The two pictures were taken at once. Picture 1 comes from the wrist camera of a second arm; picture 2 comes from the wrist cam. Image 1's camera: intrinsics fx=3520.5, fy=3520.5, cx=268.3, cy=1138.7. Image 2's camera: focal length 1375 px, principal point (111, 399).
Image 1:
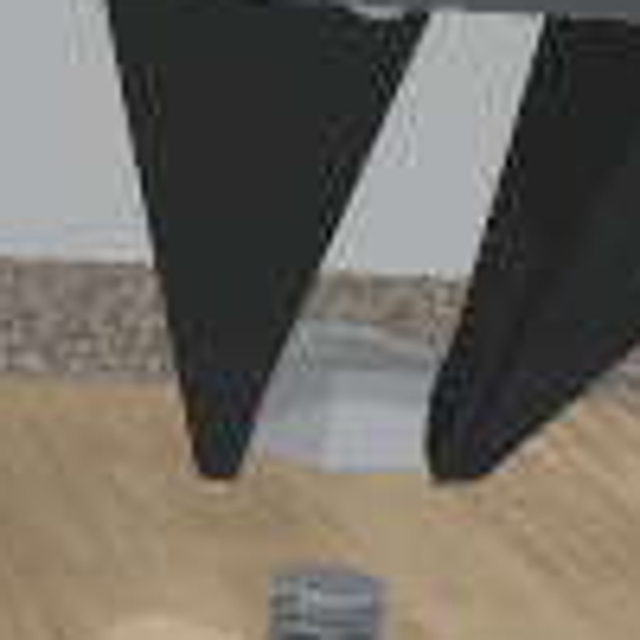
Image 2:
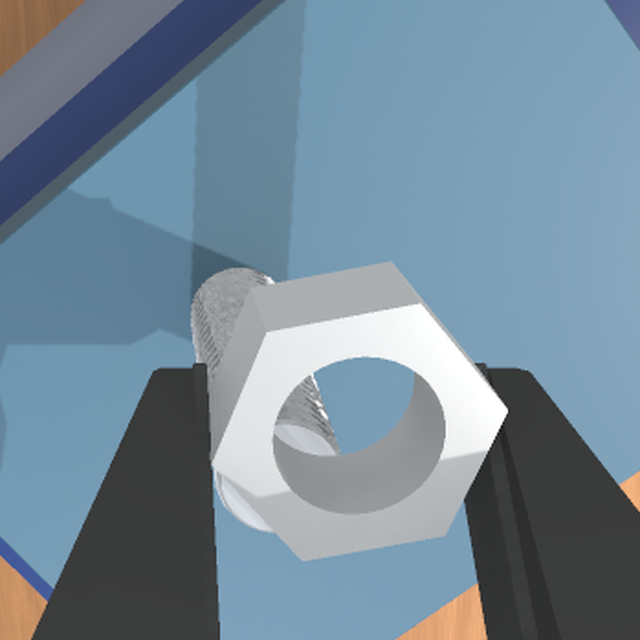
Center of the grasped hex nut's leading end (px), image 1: (327, 446)
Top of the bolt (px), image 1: (329, 580)
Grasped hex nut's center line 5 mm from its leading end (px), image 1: (334, 388)
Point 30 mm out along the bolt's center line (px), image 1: (367, 215)
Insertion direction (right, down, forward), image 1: [-0.09, 0.90, 0.43]
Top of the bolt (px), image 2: (281, 478)
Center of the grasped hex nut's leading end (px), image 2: (334, 384)
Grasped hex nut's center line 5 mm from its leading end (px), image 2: (348, 414)
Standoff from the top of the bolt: 8 mm
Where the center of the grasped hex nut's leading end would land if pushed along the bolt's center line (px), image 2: (317, 341)
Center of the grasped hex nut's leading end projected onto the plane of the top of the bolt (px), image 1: (317, 541)
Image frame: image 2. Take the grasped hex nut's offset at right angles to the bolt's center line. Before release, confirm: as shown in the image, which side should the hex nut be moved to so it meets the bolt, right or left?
Left
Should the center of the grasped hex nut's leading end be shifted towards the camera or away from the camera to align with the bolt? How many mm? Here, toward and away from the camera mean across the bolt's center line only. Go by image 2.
10 mm away
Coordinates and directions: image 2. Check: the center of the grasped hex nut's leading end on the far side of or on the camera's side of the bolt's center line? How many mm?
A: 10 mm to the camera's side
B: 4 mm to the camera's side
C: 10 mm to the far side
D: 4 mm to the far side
A
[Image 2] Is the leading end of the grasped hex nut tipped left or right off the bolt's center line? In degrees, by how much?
1 degree left
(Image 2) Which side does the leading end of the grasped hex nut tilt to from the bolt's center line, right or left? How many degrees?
1 degree left
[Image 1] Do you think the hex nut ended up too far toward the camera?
No
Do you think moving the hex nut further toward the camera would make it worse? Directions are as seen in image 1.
No
